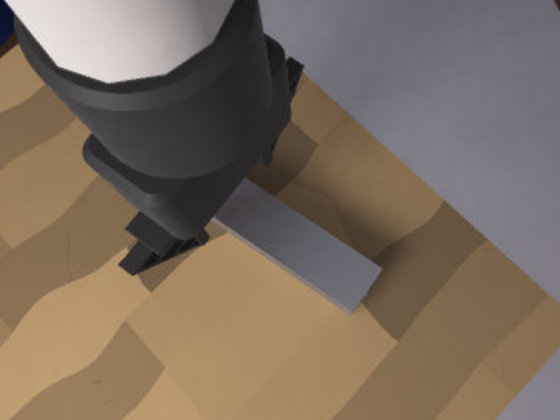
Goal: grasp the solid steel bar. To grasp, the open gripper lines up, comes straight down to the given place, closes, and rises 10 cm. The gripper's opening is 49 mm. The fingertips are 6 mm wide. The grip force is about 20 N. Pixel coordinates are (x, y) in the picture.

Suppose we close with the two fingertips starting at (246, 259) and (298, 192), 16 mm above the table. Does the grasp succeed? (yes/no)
yes
